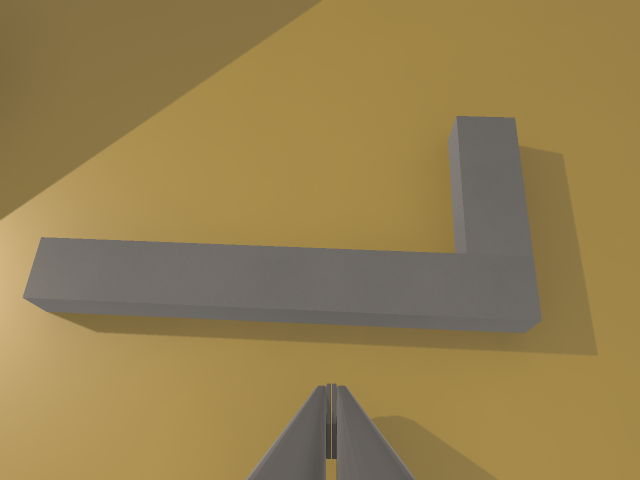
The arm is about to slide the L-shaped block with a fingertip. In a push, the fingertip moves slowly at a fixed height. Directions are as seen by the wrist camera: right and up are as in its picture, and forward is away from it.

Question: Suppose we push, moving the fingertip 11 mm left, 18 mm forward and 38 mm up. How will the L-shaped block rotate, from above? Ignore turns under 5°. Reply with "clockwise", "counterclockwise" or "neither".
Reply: clockwise
